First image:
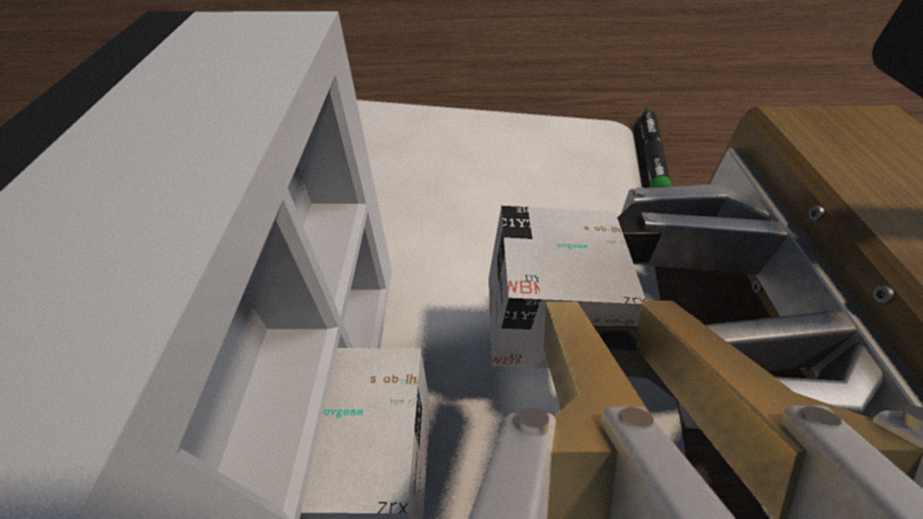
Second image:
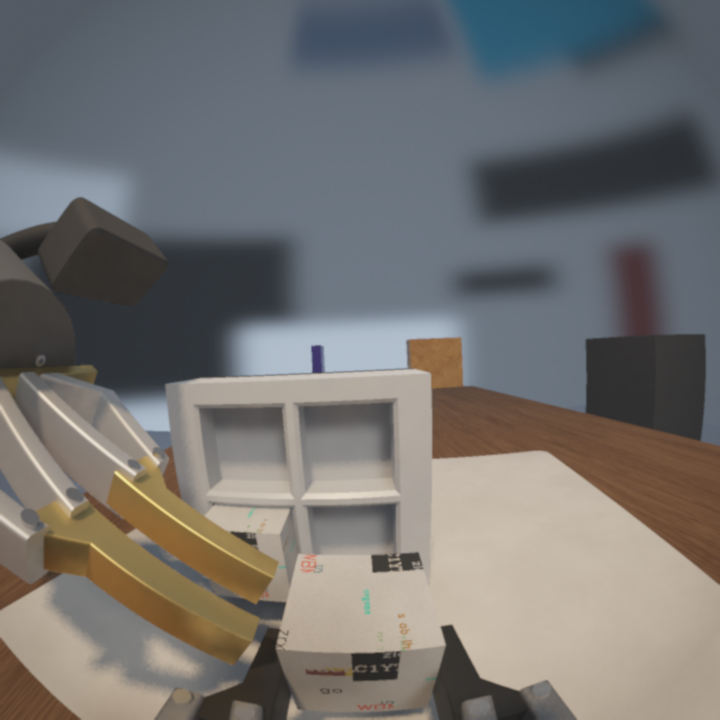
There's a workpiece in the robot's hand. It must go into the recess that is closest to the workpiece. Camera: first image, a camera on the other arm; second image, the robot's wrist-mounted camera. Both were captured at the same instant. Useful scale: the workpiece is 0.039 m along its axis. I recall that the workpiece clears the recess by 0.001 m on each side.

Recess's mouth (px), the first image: (369, 302)
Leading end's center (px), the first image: (496, 286)
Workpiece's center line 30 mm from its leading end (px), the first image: (583, 290)
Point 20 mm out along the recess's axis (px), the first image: (426, 302)
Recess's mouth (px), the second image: (353, 544)
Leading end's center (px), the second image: (359, 594)
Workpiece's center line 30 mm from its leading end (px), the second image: (361, 662)
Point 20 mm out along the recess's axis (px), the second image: (353, 569)
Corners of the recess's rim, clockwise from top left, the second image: (306, 508), (396, 505), (396, 573), (315, 577)
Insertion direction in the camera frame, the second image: [-0.02, -0.02, 1.00]
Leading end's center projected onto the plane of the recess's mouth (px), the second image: (358, 533)
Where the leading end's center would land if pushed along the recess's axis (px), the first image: (367, 285)

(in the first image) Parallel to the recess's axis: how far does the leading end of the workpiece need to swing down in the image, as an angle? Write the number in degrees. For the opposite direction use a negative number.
+3

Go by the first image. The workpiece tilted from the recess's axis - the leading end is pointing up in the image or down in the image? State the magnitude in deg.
Up, 3°

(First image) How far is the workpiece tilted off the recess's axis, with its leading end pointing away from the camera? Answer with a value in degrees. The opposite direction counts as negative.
-3

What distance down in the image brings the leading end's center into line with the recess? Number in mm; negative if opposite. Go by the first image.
+5.6

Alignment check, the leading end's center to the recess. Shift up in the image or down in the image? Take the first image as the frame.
Down

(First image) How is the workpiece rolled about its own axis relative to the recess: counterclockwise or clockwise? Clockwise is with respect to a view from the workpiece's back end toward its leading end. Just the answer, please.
Clockwise

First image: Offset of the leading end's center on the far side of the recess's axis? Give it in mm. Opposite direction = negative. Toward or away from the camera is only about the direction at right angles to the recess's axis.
-3.6

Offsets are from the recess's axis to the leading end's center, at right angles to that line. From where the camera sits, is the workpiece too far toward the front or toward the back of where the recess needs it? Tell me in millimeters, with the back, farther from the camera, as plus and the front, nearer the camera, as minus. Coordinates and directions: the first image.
-3.6 mm
